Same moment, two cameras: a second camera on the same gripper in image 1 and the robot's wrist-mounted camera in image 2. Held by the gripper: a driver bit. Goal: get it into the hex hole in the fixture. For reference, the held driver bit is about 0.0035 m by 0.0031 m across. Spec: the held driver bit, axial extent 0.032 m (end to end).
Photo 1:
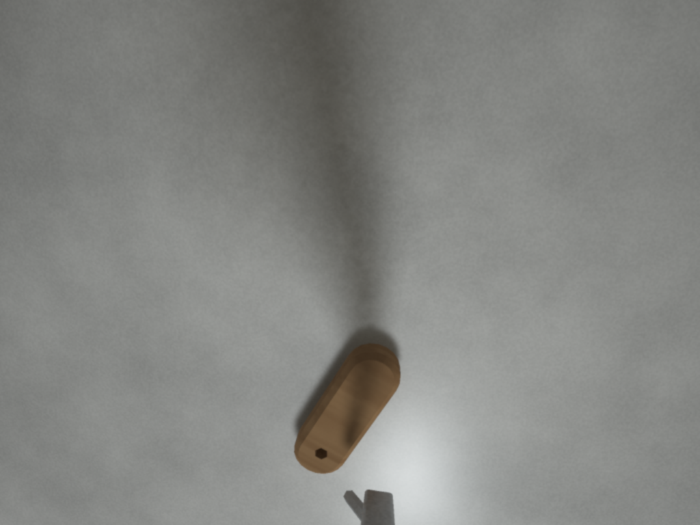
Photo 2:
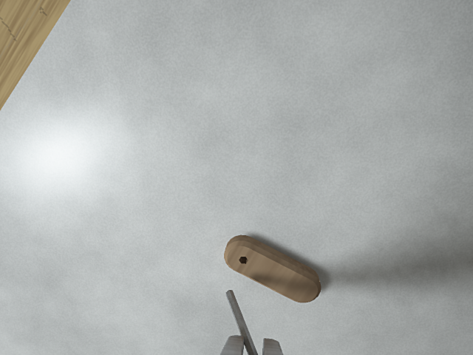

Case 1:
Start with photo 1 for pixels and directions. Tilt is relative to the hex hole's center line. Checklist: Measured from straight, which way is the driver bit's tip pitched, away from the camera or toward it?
The tip is pitched 30° away from the camera.
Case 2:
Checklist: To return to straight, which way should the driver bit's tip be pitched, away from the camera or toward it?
The tip should be pitched 30° toward the camera.
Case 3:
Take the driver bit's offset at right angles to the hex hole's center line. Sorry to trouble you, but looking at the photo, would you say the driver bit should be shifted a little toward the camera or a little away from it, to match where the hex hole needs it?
toward
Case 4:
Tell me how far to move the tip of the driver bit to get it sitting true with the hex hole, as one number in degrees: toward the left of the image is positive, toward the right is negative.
-16°
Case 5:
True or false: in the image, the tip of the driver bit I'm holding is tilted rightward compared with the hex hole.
False
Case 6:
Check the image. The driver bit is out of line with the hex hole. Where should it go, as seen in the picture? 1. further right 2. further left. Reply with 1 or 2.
2
